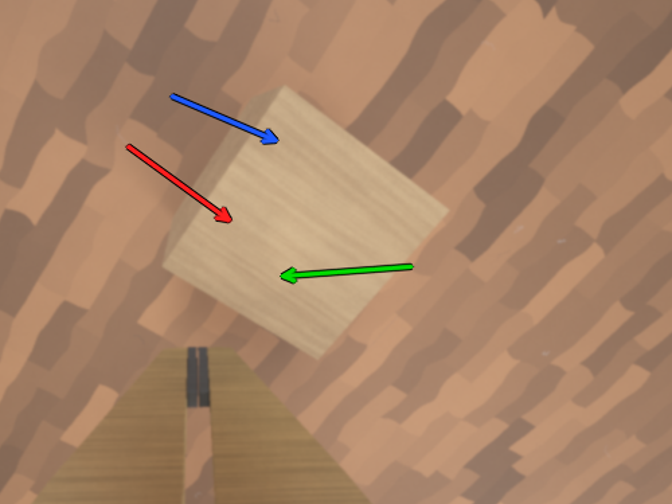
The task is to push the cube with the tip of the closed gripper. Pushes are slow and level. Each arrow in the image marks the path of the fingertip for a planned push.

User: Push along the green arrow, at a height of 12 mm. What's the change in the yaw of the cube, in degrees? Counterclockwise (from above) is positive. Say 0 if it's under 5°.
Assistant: -37
